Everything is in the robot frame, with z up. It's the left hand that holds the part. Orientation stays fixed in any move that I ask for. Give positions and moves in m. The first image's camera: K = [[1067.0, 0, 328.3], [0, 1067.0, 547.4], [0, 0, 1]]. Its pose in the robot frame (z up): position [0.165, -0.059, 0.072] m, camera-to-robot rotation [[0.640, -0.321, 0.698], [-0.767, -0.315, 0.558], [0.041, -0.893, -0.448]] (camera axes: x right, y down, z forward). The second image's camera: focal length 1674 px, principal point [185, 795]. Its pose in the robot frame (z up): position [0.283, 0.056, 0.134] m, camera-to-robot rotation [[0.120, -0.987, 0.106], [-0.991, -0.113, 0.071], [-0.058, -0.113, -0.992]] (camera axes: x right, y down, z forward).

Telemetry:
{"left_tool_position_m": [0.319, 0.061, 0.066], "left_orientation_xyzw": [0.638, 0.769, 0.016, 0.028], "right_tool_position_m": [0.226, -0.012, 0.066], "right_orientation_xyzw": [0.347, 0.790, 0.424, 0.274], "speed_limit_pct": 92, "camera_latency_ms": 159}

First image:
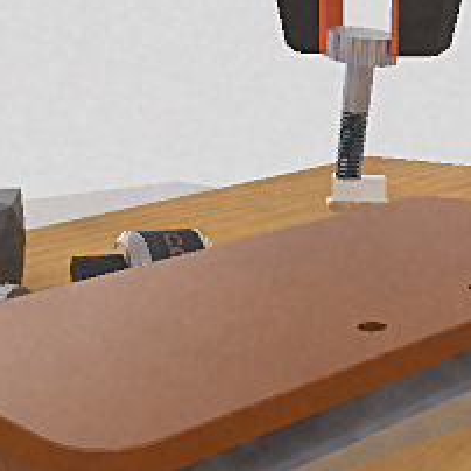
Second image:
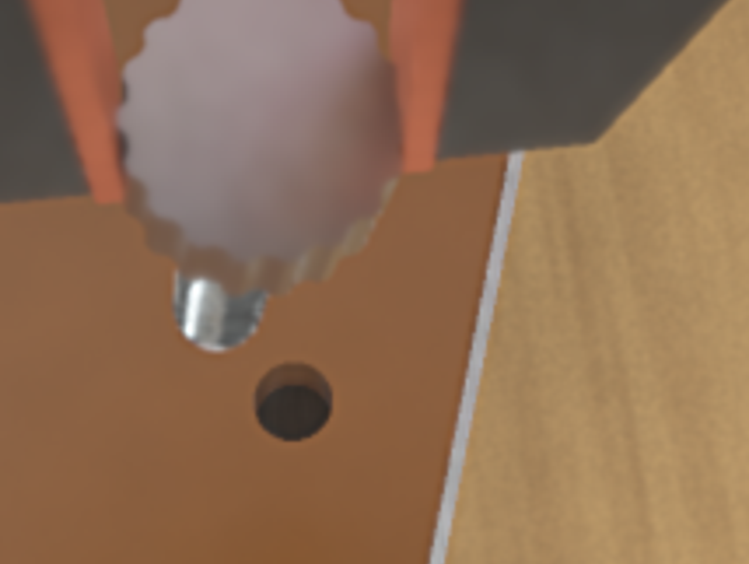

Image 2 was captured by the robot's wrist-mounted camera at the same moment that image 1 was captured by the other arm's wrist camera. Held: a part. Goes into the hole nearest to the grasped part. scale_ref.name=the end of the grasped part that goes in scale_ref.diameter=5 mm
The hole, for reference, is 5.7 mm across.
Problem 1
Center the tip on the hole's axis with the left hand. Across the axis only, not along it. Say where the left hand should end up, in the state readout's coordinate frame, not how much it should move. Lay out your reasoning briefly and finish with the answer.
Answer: Now at [0.319, 0.061, 0.066]
Move by [0.002, -0.004, 0.000]
x: 0.319 + 0.002 = 0.321
y: 0.061 - 0.004 = 0.057
z: 0.066 + 0.000 = 0.066
So: [0.321, 0.057, 0.066]
